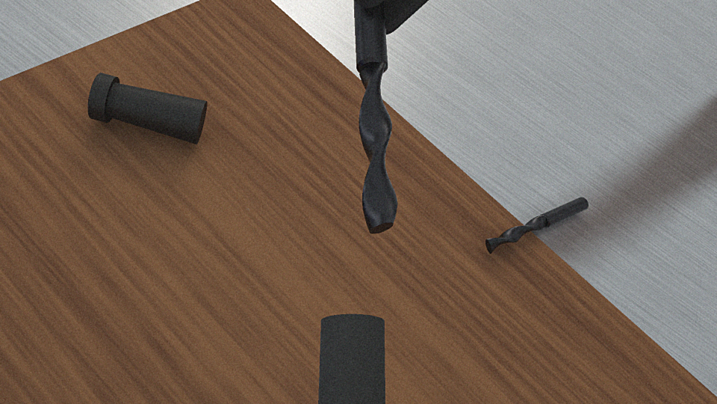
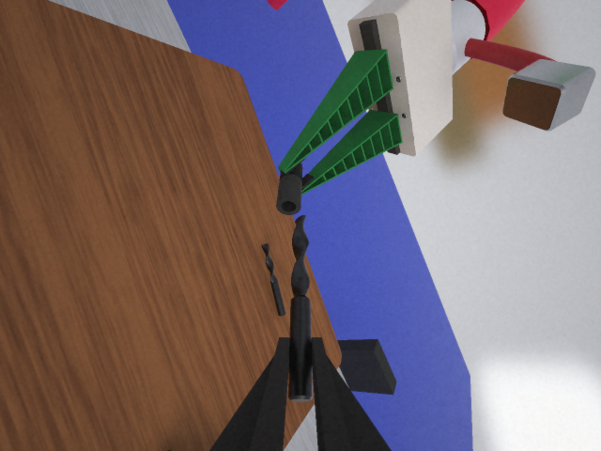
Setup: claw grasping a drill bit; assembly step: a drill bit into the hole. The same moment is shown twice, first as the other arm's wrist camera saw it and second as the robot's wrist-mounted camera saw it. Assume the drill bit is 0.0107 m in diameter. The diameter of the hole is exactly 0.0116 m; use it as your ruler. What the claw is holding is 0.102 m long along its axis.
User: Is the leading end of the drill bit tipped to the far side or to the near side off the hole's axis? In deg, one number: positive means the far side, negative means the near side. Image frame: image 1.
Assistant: 1

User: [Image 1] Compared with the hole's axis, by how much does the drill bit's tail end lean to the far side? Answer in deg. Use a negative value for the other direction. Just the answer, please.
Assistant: -1

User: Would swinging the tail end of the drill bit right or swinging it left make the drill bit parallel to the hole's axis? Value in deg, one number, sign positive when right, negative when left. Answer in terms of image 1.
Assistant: 2

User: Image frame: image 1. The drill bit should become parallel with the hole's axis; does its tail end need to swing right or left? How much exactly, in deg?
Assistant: 2° right

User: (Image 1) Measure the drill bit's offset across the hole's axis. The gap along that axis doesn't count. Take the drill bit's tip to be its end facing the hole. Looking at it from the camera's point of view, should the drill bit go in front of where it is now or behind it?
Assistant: behind

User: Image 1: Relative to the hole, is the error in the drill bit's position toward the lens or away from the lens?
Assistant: Toward the lens
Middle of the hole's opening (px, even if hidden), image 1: (352, 321)
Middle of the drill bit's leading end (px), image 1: (381, 228)
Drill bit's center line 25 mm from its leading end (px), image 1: (377, 152)
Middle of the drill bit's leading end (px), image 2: (300, 219)
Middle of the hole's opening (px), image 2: (288, 206)
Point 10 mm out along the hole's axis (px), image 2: (287, 216)
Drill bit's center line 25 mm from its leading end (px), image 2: (300, 250)
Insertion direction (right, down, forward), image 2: [0.03, -0.75, 0.66]
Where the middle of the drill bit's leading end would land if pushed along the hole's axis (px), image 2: (301, 194)
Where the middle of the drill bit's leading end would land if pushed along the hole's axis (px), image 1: (382, 310)

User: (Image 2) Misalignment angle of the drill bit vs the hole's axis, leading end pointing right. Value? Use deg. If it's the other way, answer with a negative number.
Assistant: -2

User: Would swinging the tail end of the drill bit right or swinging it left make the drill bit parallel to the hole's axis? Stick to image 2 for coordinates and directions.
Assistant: Left

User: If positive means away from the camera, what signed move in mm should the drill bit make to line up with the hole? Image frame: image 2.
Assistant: +13 mm

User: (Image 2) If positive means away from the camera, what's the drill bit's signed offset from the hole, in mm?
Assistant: -13 mm

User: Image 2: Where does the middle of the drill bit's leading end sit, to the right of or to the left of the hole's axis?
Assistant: Right
